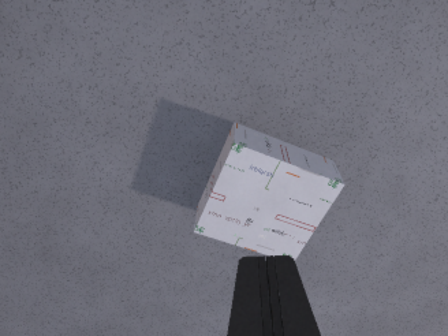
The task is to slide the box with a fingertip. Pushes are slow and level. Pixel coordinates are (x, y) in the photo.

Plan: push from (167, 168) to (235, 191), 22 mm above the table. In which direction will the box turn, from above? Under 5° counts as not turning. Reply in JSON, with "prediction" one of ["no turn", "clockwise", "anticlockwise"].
{"prediction": "no turn"}
